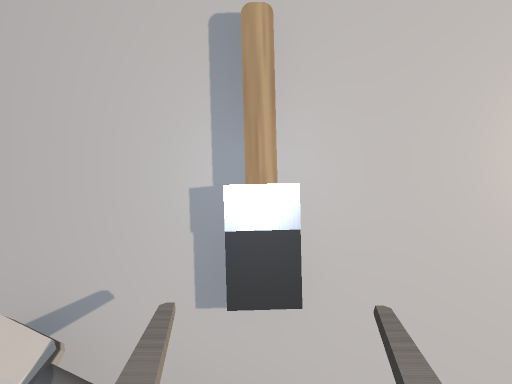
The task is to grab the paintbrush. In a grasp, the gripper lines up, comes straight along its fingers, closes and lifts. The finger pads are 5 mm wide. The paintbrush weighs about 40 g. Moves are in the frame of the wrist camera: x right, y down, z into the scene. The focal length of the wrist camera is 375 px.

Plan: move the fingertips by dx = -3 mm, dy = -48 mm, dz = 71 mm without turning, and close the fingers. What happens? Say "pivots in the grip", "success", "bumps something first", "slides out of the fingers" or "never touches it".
success
